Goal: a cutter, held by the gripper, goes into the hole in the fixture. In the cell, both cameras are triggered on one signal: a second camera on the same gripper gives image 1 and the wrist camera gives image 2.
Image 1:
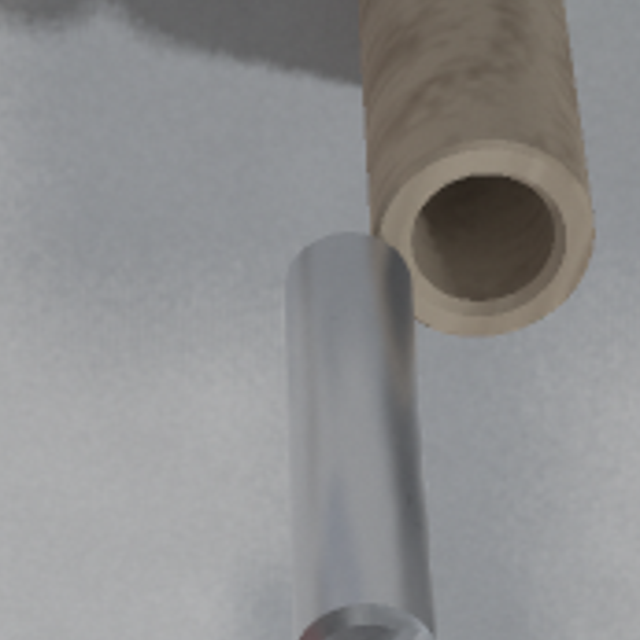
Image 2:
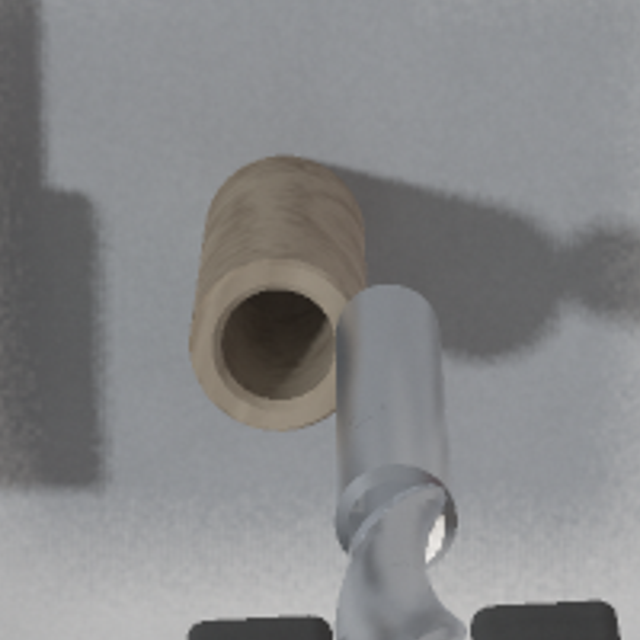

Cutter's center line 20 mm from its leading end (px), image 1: (357, 481)

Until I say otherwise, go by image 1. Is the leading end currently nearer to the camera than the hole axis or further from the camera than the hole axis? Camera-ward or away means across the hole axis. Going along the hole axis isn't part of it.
Further

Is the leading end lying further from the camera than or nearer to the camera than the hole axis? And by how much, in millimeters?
0.9 mm further
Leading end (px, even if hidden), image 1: (347, 281)
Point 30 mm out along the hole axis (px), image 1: (513, 552)
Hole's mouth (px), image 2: (278, 348)
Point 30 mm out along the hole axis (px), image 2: (269, 503)
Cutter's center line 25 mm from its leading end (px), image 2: (393, 457)
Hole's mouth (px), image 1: (483, 245)
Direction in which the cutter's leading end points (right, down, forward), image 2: [0.00, -0.56, 0.83]
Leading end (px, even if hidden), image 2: (387, 331)
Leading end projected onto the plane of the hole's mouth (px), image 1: (347, 271)
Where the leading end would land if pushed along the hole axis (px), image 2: (387, 326)
